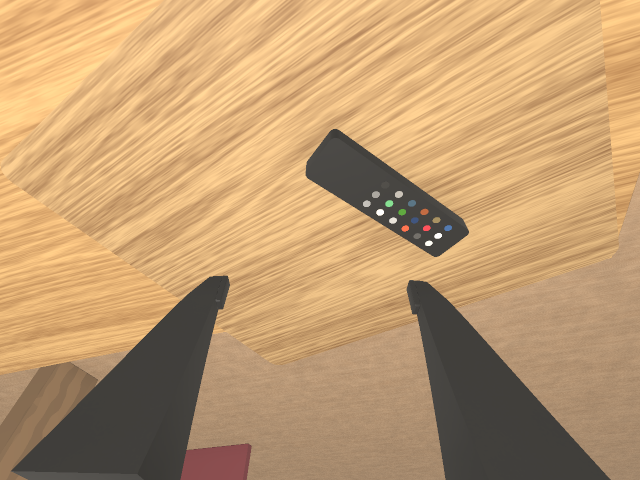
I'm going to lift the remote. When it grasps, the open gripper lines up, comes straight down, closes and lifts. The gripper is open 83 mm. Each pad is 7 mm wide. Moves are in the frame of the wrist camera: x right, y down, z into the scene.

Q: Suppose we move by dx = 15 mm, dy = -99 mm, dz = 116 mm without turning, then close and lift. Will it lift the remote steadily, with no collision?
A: No

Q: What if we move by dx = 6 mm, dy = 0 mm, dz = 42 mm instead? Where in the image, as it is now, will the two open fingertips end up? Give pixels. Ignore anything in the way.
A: [259, 270] and [399, 274]

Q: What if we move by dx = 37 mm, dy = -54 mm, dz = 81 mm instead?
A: [312, 189] and [429, 192]
